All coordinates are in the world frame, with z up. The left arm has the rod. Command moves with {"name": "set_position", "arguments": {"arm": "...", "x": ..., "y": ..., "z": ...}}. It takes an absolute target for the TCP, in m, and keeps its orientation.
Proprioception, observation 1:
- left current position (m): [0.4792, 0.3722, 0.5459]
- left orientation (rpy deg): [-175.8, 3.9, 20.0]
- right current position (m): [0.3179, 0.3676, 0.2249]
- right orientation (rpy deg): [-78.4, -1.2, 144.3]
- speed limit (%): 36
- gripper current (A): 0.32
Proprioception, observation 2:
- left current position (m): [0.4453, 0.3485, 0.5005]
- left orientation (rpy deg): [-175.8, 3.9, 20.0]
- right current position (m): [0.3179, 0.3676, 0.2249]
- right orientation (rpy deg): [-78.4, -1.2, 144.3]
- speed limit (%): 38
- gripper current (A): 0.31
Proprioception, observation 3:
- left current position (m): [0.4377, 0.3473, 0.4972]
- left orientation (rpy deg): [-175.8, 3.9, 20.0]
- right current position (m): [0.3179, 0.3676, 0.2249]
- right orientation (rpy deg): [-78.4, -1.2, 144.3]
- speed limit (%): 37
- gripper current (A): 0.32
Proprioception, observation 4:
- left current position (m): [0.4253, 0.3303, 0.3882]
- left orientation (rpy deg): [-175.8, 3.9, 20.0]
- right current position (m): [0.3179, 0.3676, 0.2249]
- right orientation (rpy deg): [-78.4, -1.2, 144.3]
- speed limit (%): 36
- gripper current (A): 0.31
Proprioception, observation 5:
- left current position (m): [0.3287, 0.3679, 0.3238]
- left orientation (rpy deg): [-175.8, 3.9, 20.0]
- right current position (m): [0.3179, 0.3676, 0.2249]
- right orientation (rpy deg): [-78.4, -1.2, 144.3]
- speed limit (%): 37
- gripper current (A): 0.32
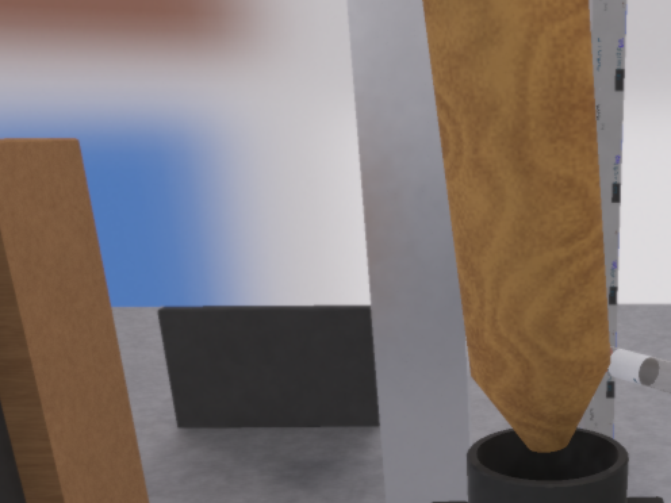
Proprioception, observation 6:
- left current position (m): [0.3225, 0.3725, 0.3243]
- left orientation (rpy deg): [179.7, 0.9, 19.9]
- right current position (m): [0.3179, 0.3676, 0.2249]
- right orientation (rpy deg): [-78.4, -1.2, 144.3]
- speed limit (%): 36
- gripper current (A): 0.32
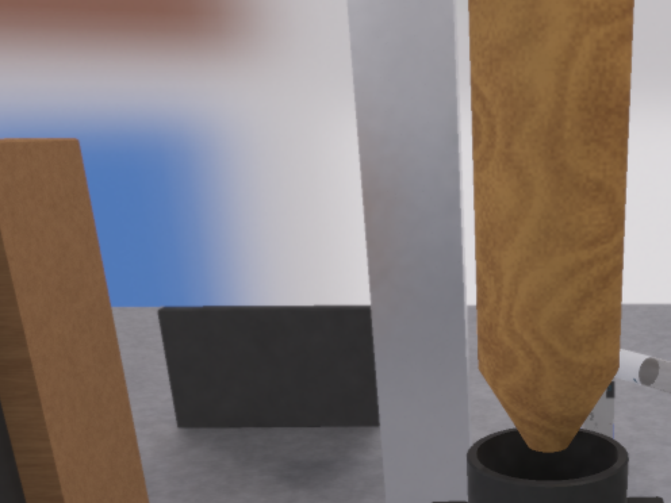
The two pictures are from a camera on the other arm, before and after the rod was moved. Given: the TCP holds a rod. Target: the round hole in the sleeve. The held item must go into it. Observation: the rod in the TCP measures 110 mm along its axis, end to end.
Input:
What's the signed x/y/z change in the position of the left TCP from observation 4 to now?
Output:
[-0.1028, 0.0422, -0.0639]
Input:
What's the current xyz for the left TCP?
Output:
[0.3225, 0.3725, 0.3243]
